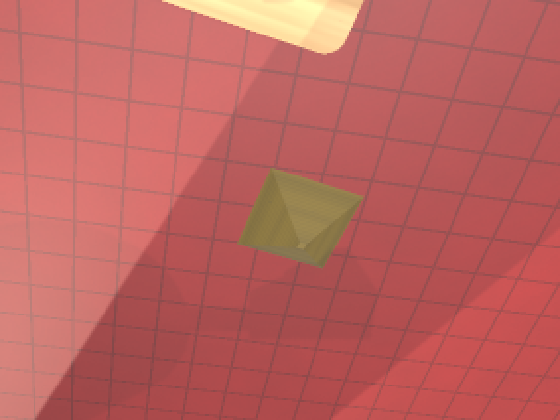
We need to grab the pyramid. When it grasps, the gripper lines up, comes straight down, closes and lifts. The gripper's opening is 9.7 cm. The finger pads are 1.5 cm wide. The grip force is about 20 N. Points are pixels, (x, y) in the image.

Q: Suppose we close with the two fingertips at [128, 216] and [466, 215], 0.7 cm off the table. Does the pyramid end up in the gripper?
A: No.
